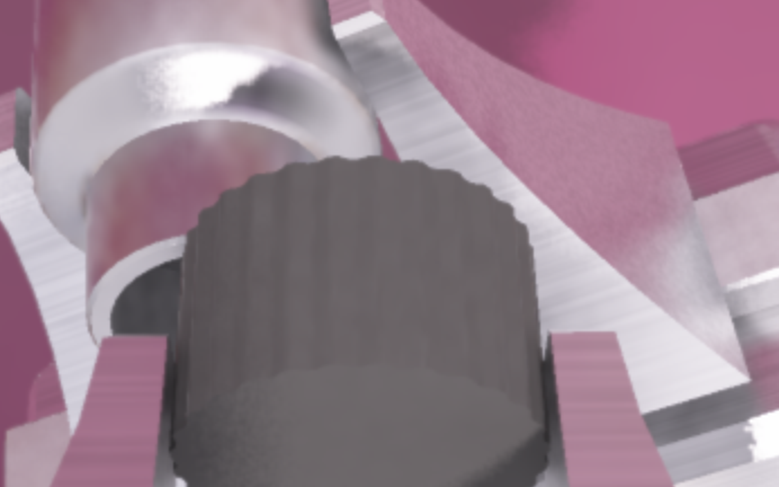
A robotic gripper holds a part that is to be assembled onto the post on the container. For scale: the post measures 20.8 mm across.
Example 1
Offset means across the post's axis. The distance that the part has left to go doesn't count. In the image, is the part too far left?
No
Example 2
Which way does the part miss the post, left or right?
right
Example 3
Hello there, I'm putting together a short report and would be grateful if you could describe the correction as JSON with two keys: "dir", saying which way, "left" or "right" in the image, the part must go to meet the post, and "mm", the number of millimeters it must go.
{"dir": "left", "mm": 11}
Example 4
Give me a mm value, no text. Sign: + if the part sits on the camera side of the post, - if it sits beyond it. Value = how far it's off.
8
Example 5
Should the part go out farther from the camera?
Yes
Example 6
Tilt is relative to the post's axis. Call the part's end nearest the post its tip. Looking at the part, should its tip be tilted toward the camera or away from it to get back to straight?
away
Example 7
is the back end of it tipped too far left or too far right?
left
